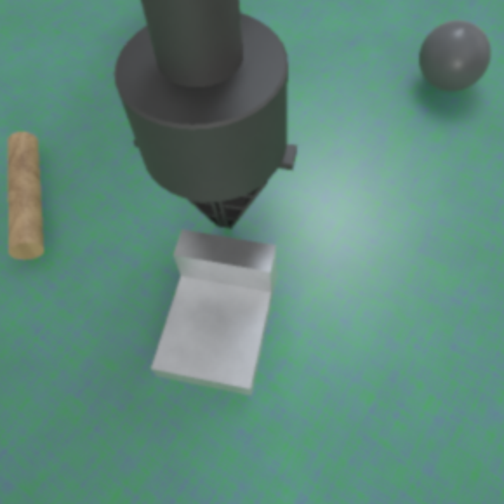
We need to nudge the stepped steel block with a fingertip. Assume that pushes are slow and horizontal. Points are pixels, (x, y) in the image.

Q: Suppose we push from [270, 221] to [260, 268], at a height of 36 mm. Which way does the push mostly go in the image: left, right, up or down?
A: down

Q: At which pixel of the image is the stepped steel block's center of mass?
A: [221, 302]

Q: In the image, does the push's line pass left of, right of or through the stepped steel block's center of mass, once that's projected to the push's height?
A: Right of it

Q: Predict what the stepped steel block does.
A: It slides, and turns clockwise by about 15° (seen from above).
